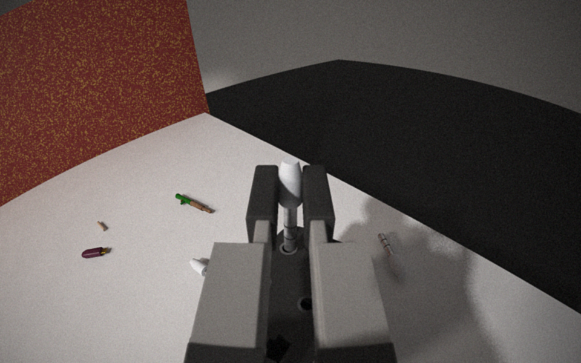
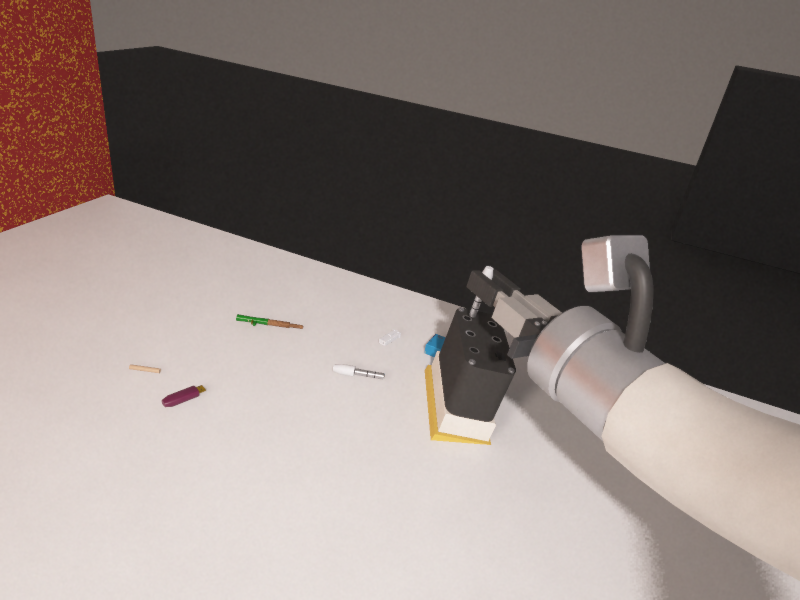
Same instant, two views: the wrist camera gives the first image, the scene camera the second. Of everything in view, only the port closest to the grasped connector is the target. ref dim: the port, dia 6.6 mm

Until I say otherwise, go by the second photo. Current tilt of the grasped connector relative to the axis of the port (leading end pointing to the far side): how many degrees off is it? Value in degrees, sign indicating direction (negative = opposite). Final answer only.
-2
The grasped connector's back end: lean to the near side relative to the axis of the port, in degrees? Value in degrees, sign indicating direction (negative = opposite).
-2
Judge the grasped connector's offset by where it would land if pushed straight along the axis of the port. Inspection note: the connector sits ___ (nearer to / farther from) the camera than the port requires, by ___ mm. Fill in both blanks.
Nearer to, 1.8 mm
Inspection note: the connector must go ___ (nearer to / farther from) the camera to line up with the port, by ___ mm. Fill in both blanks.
Farther from, 1.8 mm
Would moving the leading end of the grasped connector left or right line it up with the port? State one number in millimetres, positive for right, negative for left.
-3.6
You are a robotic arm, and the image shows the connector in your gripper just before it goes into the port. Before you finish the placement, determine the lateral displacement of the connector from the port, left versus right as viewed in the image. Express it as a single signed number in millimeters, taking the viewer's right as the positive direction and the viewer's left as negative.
+3.6 mm
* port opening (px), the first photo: (288, 248)
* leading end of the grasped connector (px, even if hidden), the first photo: (290, 248)
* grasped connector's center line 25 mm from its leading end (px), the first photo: (290, 210)
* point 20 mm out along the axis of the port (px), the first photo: (288, 221)
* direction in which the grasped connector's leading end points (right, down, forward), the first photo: [0.00, 0.83, 0.55]
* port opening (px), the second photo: (467, 318)
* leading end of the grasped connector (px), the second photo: (472, 316)
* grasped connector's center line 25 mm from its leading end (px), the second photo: (480, 293)
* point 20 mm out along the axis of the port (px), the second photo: (474, 300)
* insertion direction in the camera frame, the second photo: [-0.27, 0.83, 0.49]
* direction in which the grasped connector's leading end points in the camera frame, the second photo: [-0.24, 0.85, 0.46]
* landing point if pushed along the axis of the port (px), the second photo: (470, 320)
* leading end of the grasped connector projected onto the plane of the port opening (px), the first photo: (290, 253)
